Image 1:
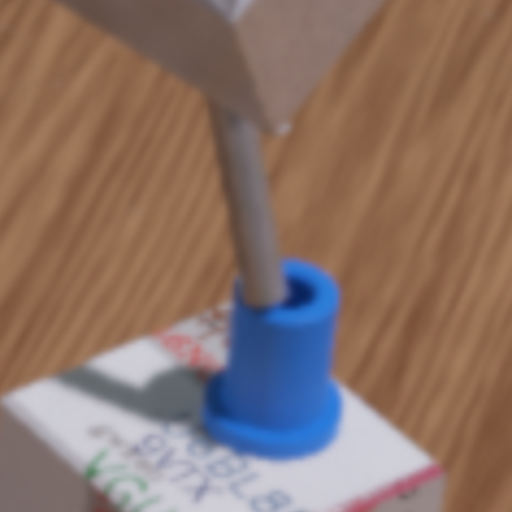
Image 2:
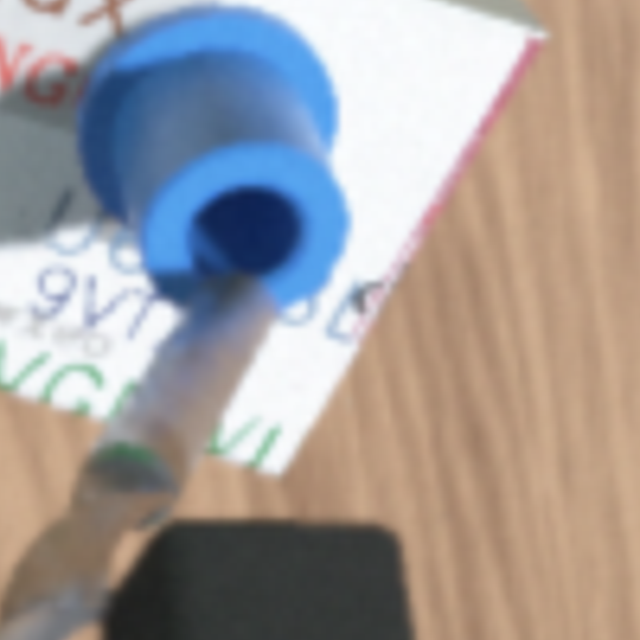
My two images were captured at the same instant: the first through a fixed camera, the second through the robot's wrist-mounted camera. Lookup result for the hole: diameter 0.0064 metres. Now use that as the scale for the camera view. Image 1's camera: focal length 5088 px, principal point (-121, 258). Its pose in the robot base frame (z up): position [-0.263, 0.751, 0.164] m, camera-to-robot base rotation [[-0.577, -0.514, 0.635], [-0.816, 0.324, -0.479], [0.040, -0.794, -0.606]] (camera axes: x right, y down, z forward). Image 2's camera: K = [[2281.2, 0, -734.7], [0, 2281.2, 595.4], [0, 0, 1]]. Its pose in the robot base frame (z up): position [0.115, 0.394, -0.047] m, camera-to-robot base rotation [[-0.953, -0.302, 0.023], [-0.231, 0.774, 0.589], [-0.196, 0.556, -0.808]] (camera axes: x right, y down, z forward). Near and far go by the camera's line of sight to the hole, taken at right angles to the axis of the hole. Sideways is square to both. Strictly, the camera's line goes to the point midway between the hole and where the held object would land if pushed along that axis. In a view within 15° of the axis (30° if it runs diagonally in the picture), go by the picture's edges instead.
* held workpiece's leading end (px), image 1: (266, 301)
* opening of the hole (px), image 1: (286, 289)
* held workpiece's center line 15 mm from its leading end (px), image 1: (243, 177)
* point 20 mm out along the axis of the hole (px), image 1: (302, 145)
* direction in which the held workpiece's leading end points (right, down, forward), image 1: [0.19, 0.91, 0.37]
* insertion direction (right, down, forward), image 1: [-0.04, 0.79, 0.61]
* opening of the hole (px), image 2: (244, 238)
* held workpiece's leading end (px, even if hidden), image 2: (234, 309)
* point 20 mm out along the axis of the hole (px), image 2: (301, 401)
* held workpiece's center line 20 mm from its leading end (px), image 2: (155, 440)
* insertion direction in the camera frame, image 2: [0.20, -0.56, 0.81]
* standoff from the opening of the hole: 0.9 mm
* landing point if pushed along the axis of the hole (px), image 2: (232, 302)
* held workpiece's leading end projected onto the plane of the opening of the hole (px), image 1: (265, 307)

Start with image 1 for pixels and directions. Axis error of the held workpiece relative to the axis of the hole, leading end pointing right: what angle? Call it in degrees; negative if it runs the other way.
15

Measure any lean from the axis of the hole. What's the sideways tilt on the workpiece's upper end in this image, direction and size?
Left, 15°

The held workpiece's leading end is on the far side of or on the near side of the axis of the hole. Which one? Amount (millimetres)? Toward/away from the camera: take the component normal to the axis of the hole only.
near side, 3.7 mm

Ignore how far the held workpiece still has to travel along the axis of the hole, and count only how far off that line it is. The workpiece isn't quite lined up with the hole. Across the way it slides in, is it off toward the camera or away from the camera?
toward

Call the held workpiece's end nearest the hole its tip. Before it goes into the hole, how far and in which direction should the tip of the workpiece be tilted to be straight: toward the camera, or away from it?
14° away from the camera
